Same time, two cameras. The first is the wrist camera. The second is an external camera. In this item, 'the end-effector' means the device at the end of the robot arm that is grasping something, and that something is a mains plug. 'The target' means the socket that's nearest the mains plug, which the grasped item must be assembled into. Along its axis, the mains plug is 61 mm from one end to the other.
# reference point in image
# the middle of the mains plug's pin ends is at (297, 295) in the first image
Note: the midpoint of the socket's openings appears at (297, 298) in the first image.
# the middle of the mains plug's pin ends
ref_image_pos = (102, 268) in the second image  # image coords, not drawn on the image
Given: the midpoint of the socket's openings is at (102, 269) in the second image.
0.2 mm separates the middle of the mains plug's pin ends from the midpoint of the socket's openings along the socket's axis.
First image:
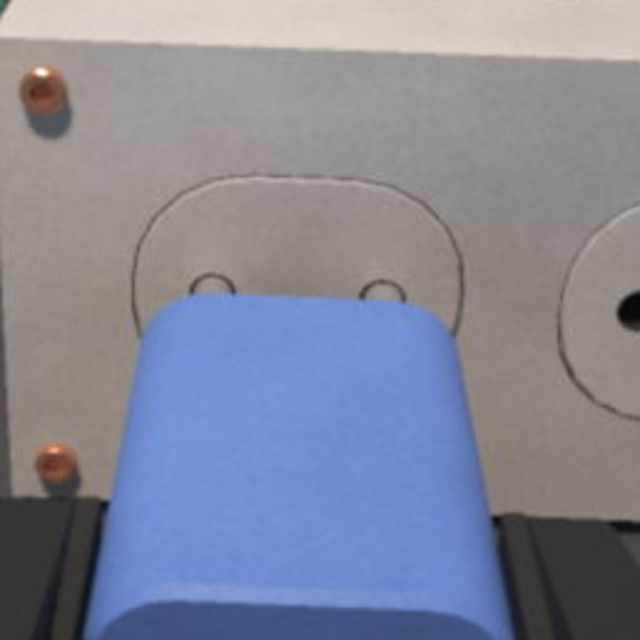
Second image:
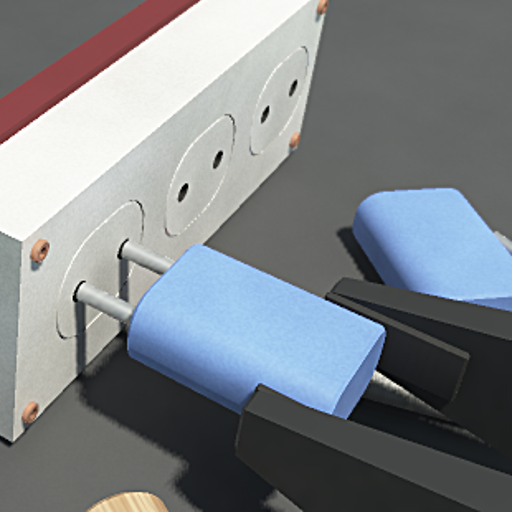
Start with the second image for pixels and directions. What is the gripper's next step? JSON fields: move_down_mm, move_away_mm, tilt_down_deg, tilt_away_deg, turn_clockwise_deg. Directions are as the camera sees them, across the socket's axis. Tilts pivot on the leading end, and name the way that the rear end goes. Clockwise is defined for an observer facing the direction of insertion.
{"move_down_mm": 0.4, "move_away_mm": 0.3, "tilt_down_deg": 0, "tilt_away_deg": 0, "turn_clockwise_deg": 0}
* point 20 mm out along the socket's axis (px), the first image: (297, 395)
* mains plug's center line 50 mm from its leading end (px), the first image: (298, 596)
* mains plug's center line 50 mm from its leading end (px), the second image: (305, 366)
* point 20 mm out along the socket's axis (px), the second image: (177, 306)
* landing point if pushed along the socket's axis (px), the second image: (102, 268)
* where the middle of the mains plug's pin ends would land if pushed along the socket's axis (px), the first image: (297, 294)
